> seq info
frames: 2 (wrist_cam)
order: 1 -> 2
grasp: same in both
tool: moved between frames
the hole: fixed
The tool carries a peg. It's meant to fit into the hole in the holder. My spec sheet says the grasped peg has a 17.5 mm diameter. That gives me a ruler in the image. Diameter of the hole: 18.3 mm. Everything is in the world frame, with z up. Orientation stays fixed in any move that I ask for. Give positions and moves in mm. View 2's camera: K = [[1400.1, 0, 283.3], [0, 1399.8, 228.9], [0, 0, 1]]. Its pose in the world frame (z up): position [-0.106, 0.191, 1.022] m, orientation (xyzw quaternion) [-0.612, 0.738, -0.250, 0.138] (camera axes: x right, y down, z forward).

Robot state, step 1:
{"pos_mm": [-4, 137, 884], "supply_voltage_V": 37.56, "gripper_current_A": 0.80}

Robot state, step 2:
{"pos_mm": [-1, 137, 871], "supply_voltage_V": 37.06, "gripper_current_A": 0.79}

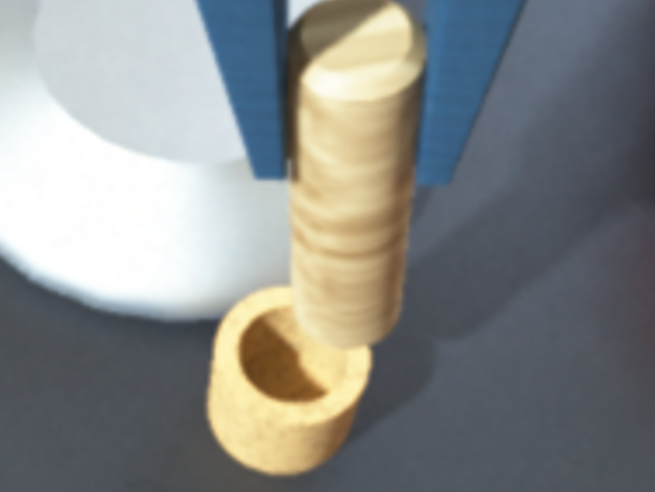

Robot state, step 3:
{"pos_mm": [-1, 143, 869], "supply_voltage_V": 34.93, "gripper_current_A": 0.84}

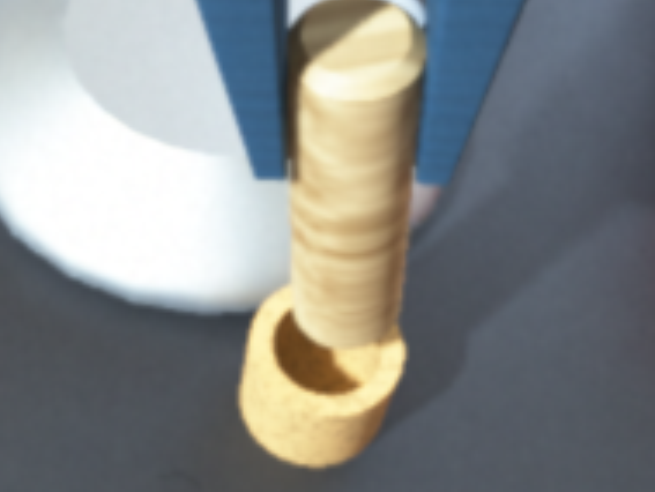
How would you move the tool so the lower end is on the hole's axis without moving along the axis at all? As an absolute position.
[-5, 146, 869]
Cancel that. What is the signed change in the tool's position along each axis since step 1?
[3, 6, -15]
